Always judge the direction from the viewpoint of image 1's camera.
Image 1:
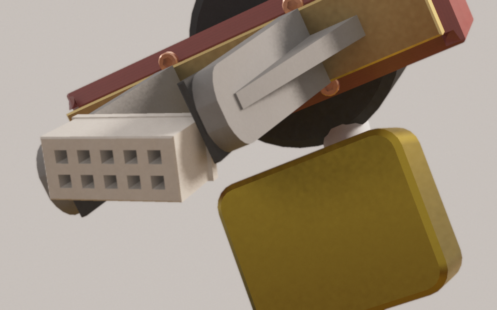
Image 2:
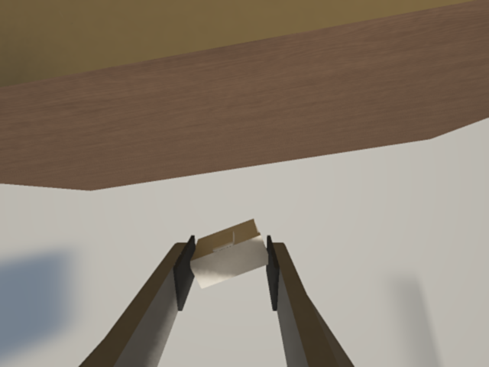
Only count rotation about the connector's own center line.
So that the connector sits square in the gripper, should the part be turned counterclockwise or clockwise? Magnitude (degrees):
counterclockwise, 20 degrees
